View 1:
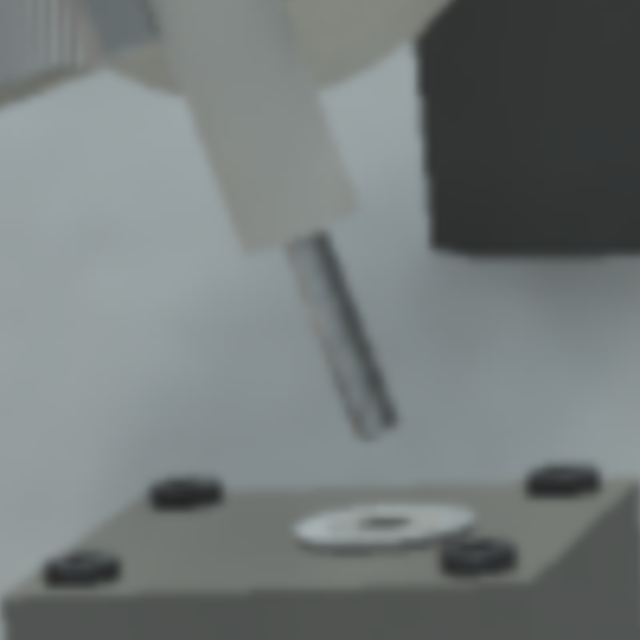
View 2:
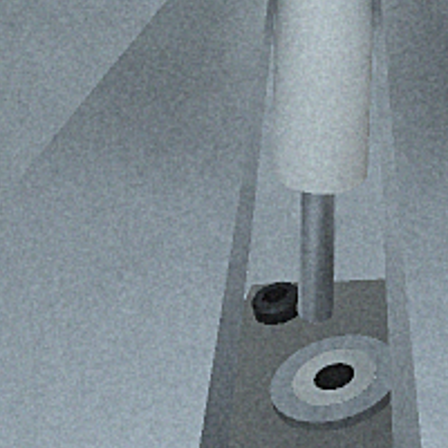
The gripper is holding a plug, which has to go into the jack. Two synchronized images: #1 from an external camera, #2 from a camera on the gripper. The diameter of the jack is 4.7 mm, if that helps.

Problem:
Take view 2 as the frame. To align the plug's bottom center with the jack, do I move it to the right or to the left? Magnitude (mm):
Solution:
0.2 mm right
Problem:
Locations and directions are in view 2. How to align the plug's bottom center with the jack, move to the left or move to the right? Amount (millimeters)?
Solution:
0.2 mm right
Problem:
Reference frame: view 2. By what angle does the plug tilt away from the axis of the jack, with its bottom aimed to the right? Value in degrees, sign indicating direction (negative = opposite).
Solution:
-16
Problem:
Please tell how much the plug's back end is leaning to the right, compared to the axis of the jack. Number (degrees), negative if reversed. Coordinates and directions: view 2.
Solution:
+16
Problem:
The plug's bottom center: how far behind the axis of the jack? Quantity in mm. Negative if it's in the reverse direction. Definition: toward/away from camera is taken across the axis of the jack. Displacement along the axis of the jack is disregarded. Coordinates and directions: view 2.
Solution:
+0.5
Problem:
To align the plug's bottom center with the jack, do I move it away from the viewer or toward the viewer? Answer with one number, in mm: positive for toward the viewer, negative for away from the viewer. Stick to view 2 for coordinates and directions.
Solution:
+0.5
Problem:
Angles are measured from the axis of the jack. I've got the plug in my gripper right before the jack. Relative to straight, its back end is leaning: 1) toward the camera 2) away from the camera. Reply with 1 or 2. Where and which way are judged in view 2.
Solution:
1
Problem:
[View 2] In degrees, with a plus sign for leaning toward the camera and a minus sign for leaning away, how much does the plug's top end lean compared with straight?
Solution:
+4°
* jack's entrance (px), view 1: x=384, y=523
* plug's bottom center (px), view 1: x=380, y=434
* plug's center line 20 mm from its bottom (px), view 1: x=293, y=207
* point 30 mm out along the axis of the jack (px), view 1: x=355, y=161
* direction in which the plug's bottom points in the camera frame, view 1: [0.36, 0.89, 0.28]
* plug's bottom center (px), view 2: x=314, y=315
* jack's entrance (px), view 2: x=334, y=376
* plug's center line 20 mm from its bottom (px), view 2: x=320, y=152
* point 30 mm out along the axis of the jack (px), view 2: x=264, y=135
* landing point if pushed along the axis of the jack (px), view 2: x=331, y=374
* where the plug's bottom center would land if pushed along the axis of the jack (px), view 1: x=387, y=524
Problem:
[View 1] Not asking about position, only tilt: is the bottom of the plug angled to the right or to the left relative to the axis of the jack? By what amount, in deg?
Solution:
16° right
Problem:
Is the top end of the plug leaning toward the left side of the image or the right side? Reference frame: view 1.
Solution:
Left side
